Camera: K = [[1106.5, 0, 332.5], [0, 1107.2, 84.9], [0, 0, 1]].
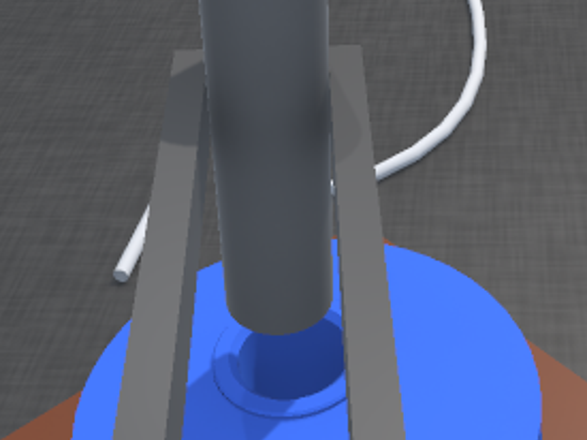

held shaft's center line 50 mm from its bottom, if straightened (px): (227, 17)
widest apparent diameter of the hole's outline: 114 px
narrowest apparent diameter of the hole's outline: 83 px
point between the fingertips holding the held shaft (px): (269, 77)
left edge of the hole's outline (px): (236, 360)

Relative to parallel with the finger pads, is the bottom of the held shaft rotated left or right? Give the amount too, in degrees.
0°
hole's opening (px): (292, 349)
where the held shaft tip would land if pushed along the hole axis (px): (289, 354)

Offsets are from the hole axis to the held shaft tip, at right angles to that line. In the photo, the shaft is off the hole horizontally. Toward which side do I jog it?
The right side

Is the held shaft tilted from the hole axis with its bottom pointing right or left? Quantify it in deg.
left, 5°

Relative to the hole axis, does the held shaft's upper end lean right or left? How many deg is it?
right, 5°
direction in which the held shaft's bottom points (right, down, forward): [0.01, 0.84, 0.54]
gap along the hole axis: 11.5 mm
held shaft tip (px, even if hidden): (279, 301)
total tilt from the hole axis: 5°
